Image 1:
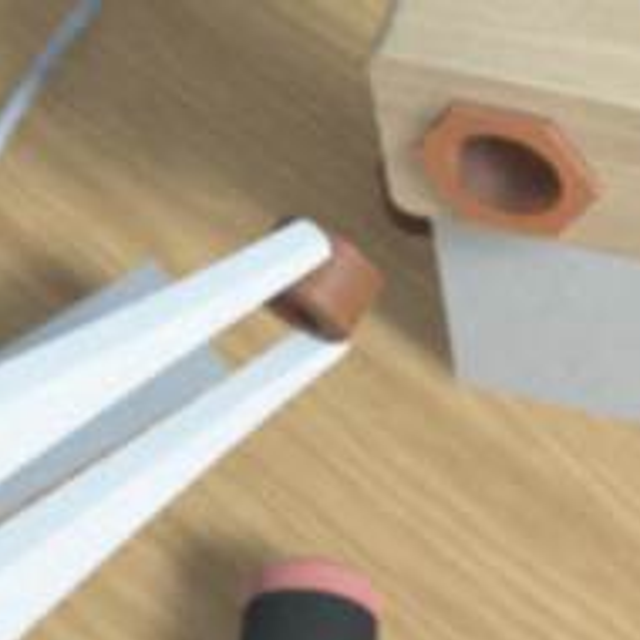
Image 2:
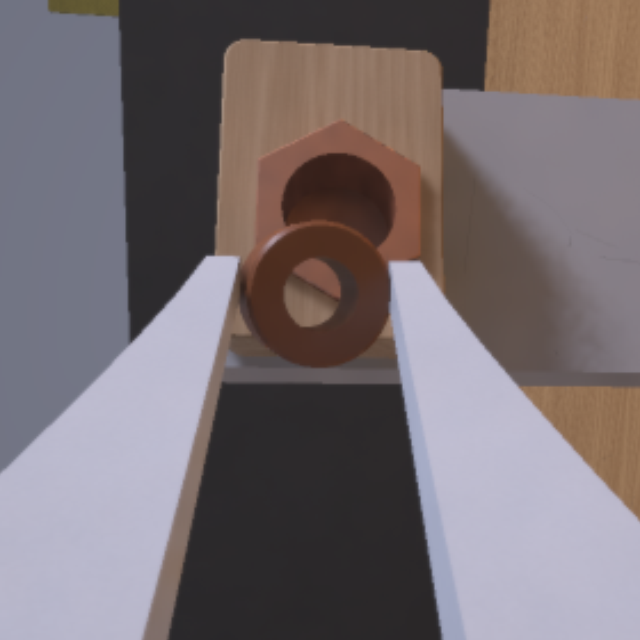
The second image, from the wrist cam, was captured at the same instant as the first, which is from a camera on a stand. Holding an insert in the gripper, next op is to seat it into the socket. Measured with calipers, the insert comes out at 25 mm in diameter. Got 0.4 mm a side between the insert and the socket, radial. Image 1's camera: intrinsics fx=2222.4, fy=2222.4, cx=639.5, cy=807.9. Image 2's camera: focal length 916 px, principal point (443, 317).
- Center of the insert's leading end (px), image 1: (330, 253)
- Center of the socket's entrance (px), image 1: (505, 176)
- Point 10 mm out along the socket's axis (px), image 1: (492, 212)
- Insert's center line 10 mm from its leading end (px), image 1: (306, 292)
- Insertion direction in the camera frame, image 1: [0.26, -0.89, 0.38]
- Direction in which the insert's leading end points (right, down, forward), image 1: [0.48, -0.86, 0.17]
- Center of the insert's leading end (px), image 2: (306, 292)
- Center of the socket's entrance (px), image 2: (339, 206)
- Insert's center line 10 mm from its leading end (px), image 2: (316, 293)
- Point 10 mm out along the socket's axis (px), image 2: (340, 191)
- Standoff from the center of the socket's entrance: 33.6 mm
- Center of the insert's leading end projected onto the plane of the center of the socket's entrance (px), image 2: (307, 326)
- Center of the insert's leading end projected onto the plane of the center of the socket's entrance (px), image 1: (379, 130)

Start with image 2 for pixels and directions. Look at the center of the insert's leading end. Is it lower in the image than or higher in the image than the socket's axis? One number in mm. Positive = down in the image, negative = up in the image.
+27.9

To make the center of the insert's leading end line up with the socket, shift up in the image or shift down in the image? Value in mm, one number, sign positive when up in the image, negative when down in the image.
+27.9

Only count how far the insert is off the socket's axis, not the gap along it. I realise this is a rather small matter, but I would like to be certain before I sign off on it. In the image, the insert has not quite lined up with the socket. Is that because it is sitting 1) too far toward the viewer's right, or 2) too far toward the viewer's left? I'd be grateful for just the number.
2

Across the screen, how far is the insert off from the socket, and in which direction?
6.4 mm to the left

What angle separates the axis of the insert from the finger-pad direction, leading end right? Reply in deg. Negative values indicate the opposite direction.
-10

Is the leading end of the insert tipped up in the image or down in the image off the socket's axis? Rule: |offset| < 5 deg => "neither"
Up

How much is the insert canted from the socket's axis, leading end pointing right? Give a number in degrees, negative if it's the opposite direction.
-11

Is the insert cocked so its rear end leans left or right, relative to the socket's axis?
Right
